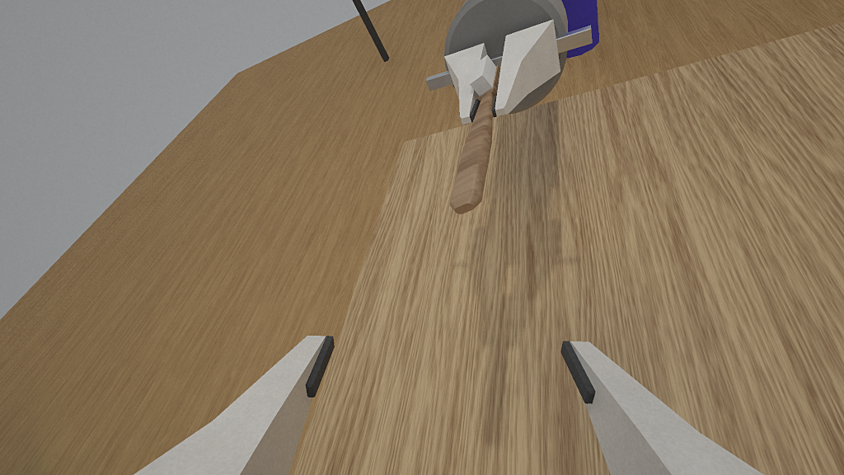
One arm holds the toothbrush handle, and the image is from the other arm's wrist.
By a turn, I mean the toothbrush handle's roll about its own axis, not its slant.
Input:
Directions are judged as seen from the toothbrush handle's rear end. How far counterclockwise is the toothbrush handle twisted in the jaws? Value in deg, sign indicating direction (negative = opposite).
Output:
-20
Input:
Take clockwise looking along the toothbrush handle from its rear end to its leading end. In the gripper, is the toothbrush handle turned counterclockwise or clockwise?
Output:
clockwise
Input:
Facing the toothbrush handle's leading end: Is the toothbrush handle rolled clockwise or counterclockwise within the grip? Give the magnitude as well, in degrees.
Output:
counterclockwise, 20°
